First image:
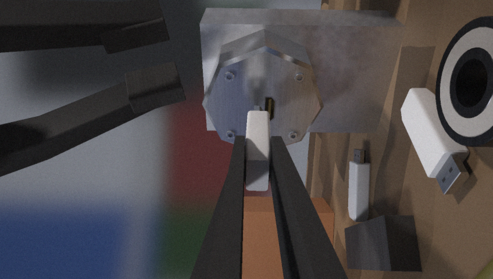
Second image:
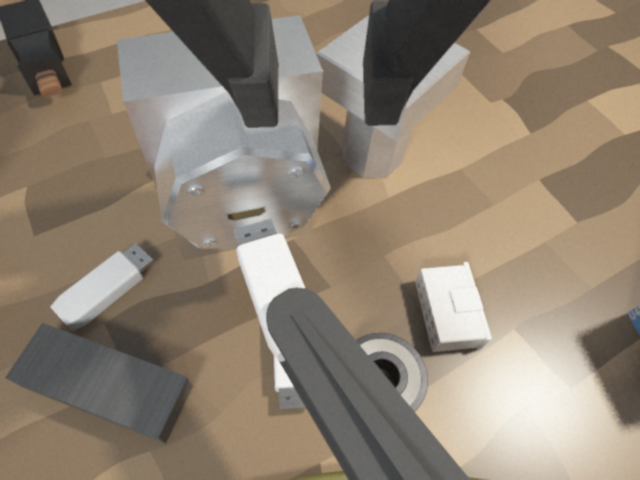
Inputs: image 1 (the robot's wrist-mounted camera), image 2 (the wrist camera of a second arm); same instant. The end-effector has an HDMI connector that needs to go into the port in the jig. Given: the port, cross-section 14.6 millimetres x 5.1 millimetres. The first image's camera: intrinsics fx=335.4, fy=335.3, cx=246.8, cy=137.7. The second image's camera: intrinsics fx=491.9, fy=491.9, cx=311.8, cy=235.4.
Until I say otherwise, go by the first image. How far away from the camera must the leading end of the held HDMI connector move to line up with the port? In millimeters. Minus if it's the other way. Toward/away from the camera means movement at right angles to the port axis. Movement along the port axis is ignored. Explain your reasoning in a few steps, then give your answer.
The first image: leading end at [258, 118], port at [269, 109]
The second image: leading end at [252, 226], port at [246, 214]
Let g be the gap along the axis, d the offset away from the first image's camera, and s the offset to the right in the first image
s ≈ -6.2 mm
In the first image it looks 3.8 mm out along the axis: 0.51 g + 0.86 d + 0.03 s = 3.8
In the second image it looks 4.9 mm out along the axis: 0.83 g + 0.02 d + 0.56 s = 4.9
Solving: g = 10.1 mm, d = -1.4 mm
Final answer: 1.4
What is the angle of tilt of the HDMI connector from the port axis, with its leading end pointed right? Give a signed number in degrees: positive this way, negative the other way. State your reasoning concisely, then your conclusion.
Leading end at [258, 118]
30 mm back along its center line: [257, 148]
If it were straight, that would be at [259, 154]
The difference has a component of 1.1 px left
At about 2.31 px/mm, that's 1.1 / 2.31 = 0.5 mm
Its back end leans asin(0.5 / 30) = 1° that way, so its leading end points right
Final answer: 1
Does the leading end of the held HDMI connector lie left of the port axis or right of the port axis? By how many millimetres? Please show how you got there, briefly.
Leading end at [258, 118], port at [269, 109]
Gap along the axis ≈ 10.0 mm
Pushed straight in, it lands at [257, 108]
Its miss has a component of 11.7 px left
Scale that way ≈ 1.88 px/mm
Offset = 11.7 / 1.88 = 6.2 mm
Final answer: Left, 6.2 mm
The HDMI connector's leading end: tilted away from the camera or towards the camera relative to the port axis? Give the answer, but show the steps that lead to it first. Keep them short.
If it were straight, the HDMI connector would be seen about 32° from end-on
It's seen about 26° from end-on
Its back end leans 32 - 26 = 6° towards the camera, so its leading end points away from the camera
Final answer: Away
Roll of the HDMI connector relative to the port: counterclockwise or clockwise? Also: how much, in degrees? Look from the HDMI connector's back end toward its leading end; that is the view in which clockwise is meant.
0 degrees
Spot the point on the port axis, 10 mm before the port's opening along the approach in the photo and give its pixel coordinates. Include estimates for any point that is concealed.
[270, 119]
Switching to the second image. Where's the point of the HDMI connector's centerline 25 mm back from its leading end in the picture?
[274, 284]
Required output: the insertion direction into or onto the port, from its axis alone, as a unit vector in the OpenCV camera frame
[-0.26, -0.83, 0.49]
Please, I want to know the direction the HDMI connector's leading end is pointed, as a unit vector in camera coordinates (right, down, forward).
[-0.36, -0.79, 0.49]
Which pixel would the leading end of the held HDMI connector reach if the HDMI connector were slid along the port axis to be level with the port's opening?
[247, 204]
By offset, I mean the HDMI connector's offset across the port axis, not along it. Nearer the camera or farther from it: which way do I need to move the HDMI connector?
Farther from it.
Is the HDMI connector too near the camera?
Yes
